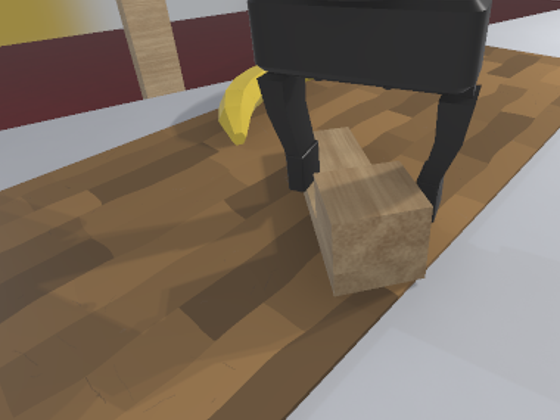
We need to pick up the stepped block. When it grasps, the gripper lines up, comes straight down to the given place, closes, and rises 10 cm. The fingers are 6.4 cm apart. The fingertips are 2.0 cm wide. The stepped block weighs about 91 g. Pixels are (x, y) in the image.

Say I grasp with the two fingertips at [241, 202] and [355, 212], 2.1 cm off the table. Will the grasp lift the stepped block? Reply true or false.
false
